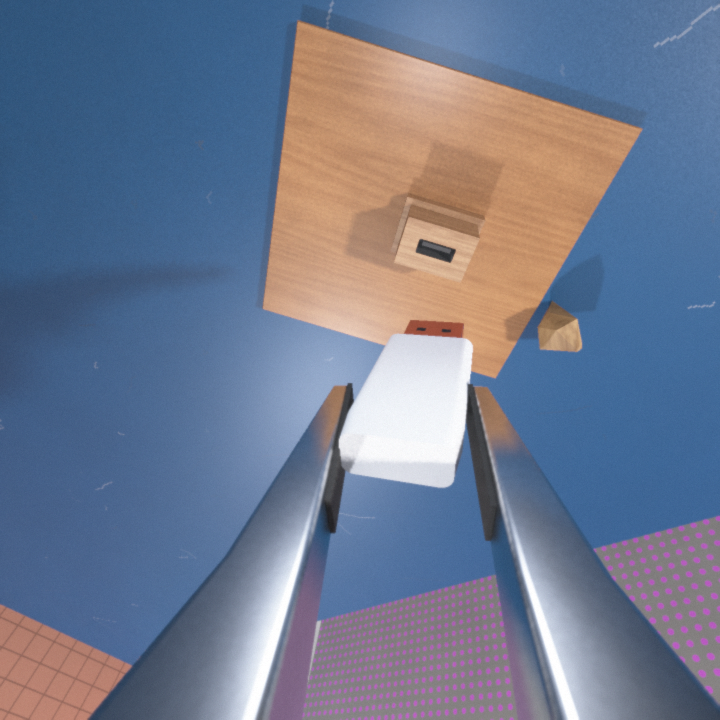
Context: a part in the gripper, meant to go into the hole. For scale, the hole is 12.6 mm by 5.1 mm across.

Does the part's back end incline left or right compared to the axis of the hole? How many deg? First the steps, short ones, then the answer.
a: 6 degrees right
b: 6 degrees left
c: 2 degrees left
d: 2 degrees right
Tip at [436, 330]
30 mm back along its center line: [415, 395]
If it were straight, that would be at [433, 424]
The difference has a component of 18.9 px left
At about 6.03 px/mm, that's 18.9 / 6.03 = 3.1 mm
Its back end leans asin(3.1 / 30) = 6° that way, so its tip points right
Answer: b
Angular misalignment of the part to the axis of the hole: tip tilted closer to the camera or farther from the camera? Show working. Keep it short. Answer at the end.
If it were straight, the part would be seen about 32° from end-on
It's seen about 22° from end-on
Its back end leans 32 - 22 = 10° closer to the camera, so its tip points farther from the camera
Answer: farther
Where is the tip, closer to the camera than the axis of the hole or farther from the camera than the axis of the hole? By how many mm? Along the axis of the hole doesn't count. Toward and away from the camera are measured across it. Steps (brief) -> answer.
Tip at [436, 330], hole at [435, 250]
Gap along the axis ≈ 53.3 mm
Pushed straight in, it lands at [438, 242]
Its miss has a component of 8.3 px closer to the camera
Scale that way ≈ 2.95 px/mm
Offset = 8.3 / 2.95 = 2.8 mm
Answer: 2.8 mm closer
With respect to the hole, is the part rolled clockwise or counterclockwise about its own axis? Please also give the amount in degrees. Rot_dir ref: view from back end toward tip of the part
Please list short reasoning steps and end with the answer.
Across its tip, its midline runs from [409, 328] to [463, 332]
Matched to the hole, that would run from [411, 320] to [461, 339]
So it's rolled about 18° counterclockwise
Answer: 18 degrees counterclockwise
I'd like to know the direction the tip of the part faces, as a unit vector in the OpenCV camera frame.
[0.27, -0.42, 0.87]
